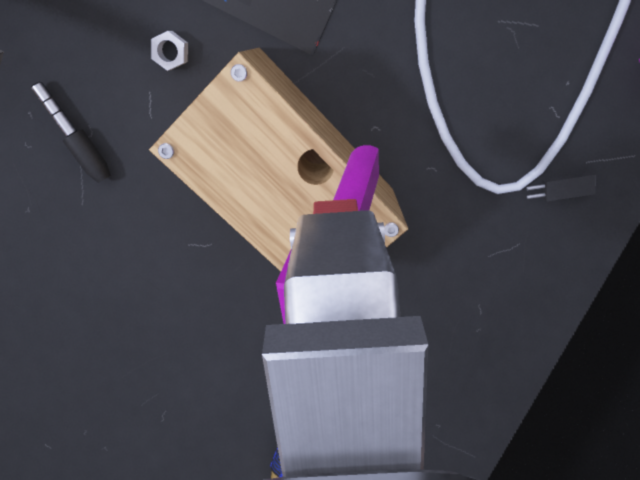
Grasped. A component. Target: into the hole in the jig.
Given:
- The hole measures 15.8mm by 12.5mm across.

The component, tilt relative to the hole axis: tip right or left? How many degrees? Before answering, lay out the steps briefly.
Tip at (368, 161)
20 mm back along its center line: (359, 188)
If it were straight, that would be at (371, 174)
The difference has a component of 11.7 px left
At about 2.74 px/mm, that's 11.7 / 2.74 = 4.3 mm
Its tail end leans asin(4.3 / 20) = 12° that way, so its tip points right
Answer: Right, 12 degrees
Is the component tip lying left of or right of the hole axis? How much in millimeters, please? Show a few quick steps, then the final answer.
Tip at (368, 161), hole at (315, 167)
Gap along the axis ≈ 13.7 mm
Pushed straight in, it lands at (366, 153)
Its miss has a component of 50.2 px right
Scale that way ≈ 2.36 px/mm
Offset = 50.2 / 2.36 = 21.3 mm
Answer: Right, 21.3 mm
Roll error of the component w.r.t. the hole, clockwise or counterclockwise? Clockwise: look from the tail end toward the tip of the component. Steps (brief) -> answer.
Across its tip, its midline runs from (355, 160) to (380, 161)
Matched to the hole, that would run from (359, 168) to (377, 154)
So it's rolled about 41° clockwise
Answer: Clockwise
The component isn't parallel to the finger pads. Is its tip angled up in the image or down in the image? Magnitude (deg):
Up, 8 degrees
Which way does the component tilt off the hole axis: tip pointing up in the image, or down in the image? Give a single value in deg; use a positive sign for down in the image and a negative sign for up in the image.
-16
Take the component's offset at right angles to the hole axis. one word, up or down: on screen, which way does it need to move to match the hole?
down
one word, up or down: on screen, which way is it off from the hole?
up
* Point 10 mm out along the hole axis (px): (315, 172)
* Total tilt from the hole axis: 21 degrees
